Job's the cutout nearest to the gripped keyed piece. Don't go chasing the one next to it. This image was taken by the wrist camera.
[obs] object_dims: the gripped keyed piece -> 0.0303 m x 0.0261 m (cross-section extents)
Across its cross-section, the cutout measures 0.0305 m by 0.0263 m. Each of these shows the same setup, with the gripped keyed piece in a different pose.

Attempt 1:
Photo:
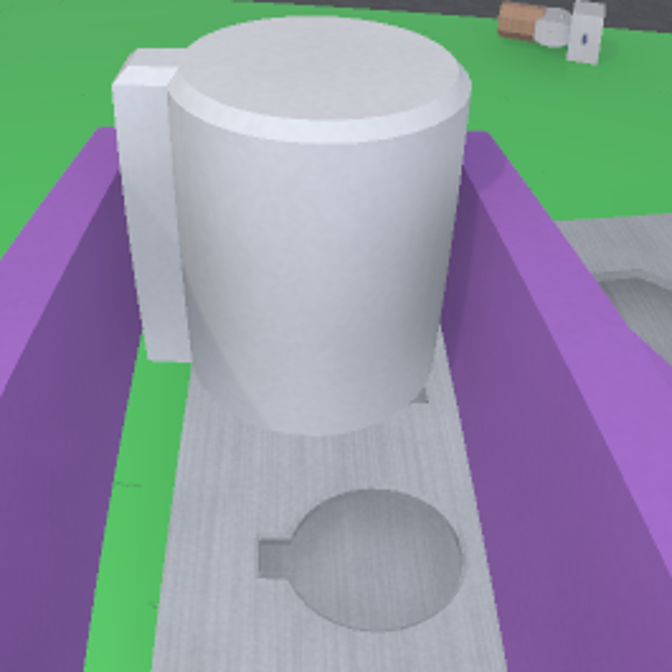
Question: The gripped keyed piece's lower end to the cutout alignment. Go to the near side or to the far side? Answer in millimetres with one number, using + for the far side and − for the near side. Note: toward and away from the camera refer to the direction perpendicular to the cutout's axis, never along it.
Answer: +1
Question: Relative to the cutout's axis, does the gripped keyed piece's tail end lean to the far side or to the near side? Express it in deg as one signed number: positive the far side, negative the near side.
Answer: 0
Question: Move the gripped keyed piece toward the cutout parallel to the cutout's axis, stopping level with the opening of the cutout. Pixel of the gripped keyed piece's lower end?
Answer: [311, 553]

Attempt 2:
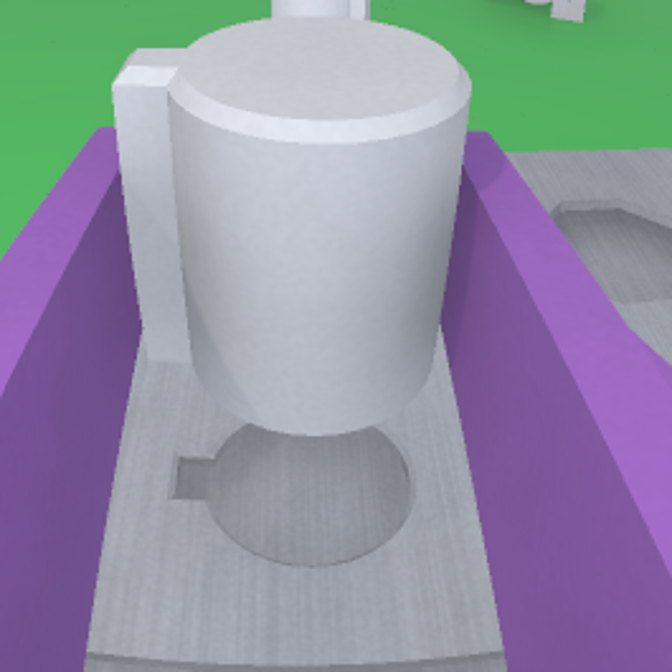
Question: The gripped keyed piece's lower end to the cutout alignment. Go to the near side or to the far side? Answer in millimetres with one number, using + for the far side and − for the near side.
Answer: 0
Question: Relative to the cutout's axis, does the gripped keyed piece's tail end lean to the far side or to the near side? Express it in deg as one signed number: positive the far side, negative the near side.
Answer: 0
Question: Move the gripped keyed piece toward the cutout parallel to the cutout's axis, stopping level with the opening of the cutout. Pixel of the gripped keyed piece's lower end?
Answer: [309, 477]

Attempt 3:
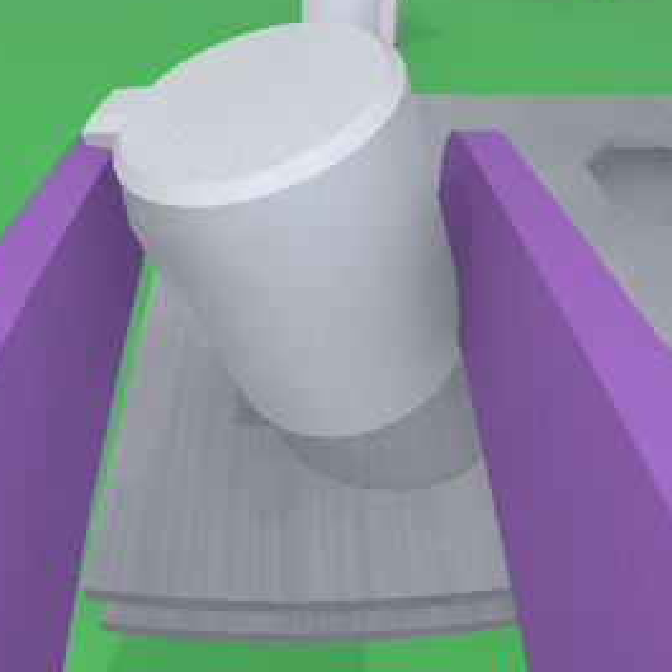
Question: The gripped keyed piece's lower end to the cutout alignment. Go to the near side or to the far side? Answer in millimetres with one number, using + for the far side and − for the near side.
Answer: +1
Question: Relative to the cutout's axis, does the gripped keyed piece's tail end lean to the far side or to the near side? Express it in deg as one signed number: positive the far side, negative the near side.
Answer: -9
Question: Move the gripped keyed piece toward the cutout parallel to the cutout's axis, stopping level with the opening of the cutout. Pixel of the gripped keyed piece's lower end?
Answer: [346, 397]

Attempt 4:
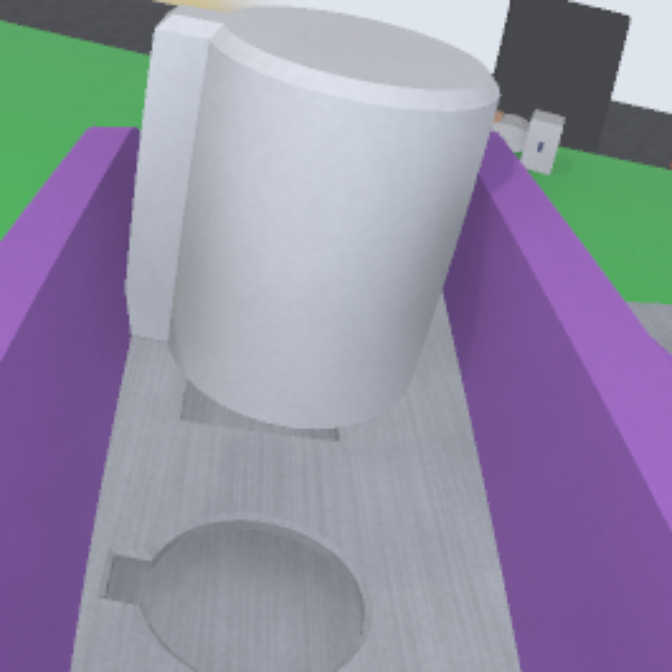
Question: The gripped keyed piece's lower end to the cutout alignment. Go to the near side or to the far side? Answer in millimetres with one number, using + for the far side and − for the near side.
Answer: -9
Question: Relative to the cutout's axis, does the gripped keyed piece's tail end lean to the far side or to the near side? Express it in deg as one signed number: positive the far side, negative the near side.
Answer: -4
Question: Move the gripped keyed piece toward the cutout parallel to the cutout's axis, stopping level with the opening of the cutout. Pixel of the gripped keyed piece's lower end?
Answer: [249, 536]
